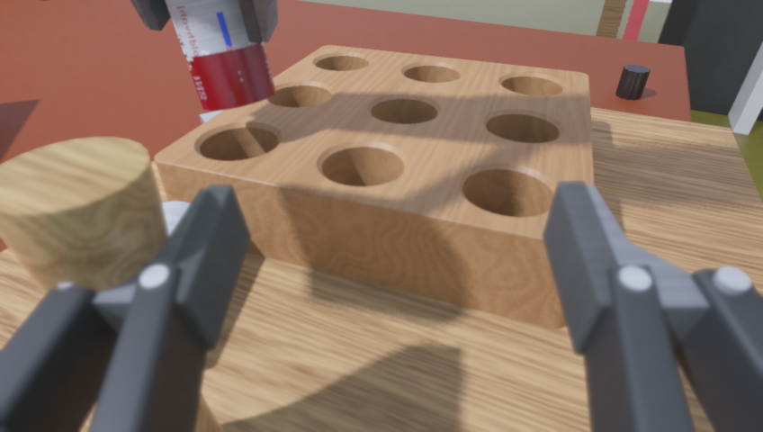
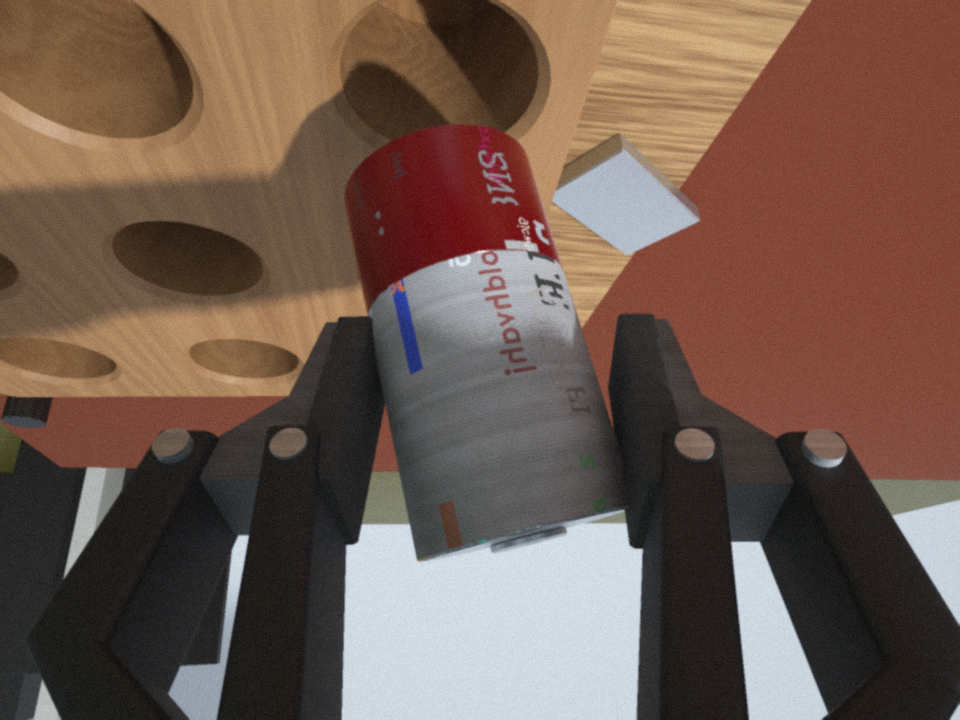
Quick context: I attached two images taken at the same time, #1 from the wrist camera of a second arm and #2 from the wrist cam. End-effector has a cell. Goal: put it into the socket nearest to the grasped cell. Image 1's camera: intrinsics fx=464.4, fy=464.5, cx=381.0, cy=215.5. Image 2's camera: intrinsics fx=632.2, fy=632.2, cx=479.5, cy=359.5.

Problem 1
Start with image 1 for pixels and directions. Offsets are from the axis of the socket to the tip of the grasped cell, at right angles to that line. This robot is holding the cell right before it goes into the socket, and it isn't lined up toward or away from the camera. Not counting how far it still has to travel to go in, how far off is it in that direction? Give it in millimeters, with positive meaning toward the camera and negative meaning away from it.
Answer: -4.1 mm

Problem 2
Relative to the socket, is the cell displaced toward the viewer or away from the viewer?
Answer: Away from the viewer

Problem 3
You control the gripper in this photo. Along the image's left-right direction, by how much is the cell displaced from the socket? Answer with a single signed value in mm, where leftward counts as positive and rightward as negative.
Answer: -3.7 mm

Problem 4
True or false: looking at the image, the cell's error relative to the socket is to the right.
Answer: True

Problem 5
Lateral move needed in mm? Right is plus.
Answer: -3.7 mm

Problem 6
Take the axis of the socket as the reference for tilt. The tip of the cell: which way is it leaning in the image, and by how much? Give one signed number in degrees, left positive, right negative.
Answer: -7°

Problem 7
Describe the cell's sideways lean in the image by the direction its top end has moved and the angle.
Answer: Left, 7°

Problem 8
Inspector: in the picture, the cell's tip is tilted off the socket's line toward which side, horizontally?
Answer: Right

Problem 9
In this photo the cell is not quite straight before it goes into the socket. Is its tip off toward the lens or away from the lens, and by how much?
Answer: Toward the lens, 11°

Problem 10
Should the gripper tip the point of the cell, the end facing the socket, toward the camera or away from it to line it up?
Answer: Away from it
